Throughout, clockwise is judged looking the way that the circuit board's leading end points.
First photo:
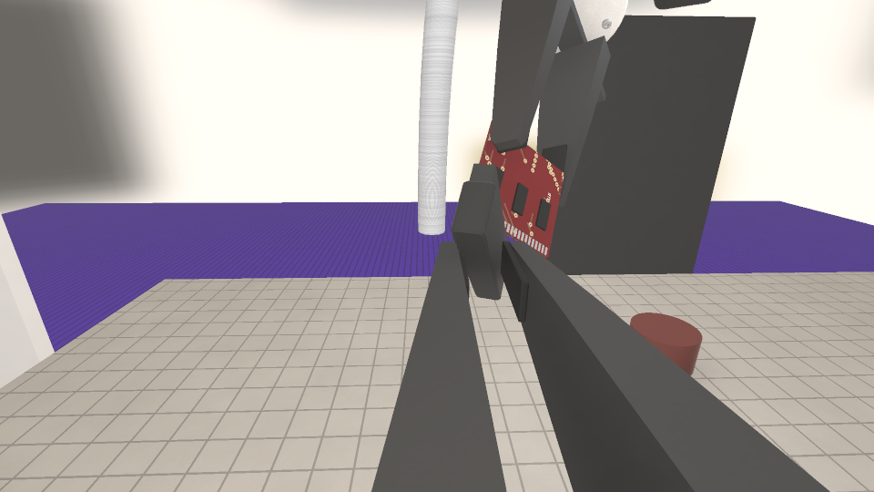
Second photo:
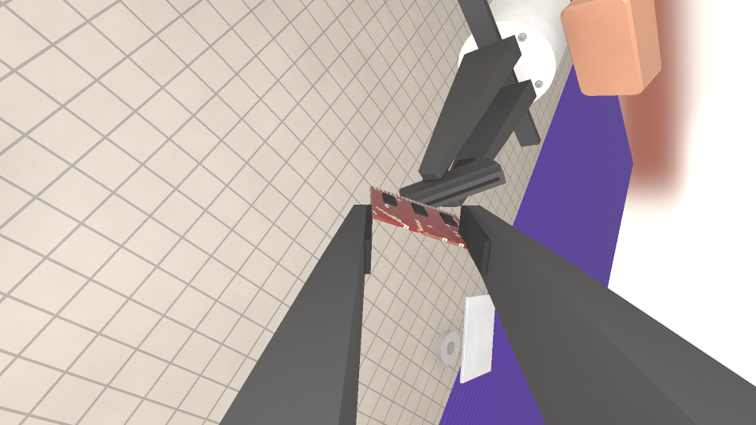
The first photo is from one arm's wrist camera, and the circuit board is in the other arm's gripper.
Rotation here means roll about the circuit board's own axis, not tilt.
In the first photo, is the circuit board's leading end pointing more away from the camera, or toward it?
Toward
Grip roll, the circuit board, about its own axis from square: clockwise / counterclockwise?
Clockwise
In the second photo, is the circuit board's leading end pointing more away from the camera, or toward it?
Away
